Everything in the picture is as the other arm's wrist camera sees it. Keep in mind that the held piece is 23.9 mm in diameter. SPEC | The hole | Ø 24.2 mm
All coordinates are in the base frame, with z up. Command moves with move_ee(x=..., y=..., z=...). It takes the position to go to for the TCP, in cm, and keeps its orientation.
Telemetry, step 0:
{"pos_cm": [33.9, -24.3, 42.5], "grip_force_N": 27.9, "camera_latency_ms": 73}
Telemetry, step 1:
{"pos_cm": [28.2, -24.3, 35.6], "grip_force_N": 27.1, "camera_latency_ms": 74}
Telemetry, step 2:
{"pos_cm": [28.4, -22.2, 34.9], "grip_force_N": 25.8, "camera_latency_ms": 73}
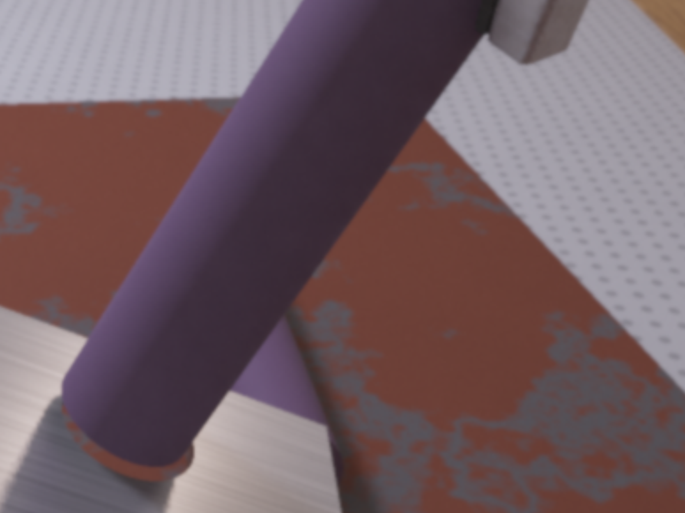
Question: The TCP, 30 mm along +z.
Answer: move_ee(x=28.4, y=-22.2, z=37.9)
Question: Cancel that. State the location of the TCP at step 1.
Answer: [28.2, -24.3, 35.6]
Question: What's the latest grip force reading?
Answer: 25.8 N
